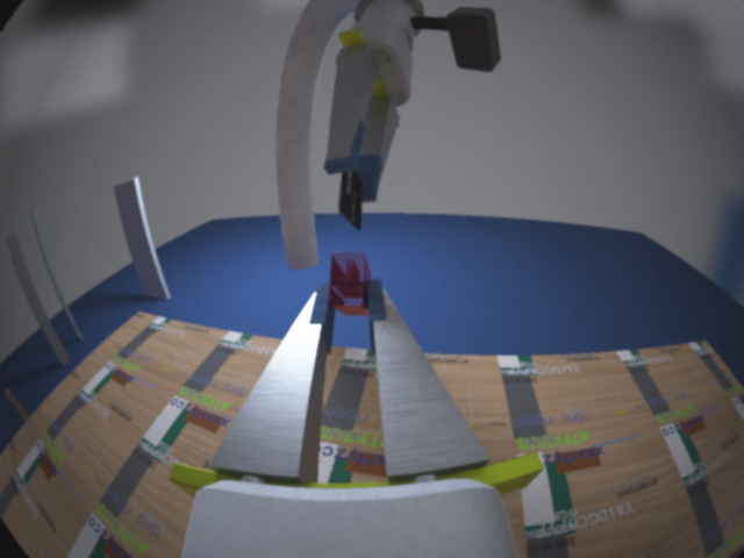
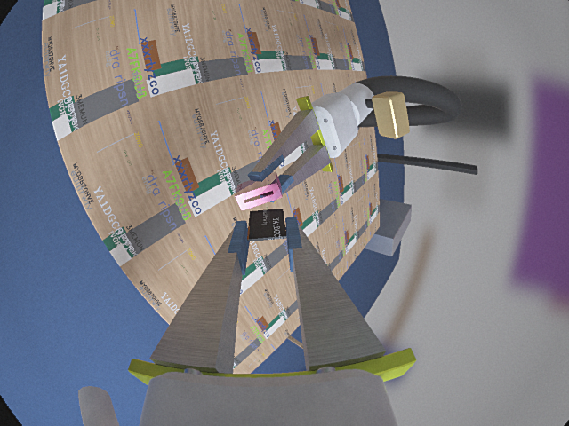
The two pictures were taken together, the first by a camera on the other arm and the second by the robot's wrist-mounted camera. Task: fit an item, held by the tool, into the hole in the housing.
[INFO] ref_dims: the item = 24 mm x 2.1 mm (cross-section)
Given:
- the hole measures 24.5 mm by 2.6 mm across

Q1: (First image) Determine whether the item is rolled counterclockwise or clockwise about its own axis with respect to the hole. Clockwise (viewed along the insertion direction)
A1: clockwise
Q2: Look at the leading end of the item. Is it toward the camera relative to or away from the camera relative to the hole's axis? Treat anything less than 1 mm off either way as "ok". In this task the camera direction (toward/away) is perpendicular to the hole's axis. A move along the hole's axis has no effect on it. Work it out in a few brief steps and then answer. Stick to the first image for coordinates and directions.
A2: The first image: leading end at [350, 221], hole at [353, 264]
The second image: leading end at [266, 210], hole at [258, 197]
Let g be the gap along the axis, d the offset away from the first image's camera, and s the offset to the right in the first image
s ≈ -3.1 mm
In the first image it looks 22.1 mm out along the axis: 0.95 g - 0.31 d = 22.1
In the second image it looks 6.3 mm across the axis (right is positive): -0.82 d - 0.57 s = 6.3
Solving: g = 21.5 mm, d = -5.5 mm
Final answer: toward
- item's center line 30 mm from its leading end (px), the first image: [353, 174]
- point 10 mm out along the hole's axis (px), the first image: [354, 246]
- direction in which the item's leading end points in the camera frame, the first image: [-0.01, 0.96, -0.27]
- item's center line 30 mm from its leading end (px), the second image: [266, 236]
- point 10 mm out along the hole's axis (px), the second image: [258, 203]
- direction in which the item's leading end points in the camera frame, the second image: [-0.11, -0.52, 0.85]
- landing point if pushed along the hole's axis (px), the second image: [266, 197]
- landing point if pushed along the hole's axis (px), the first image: [347, 260]
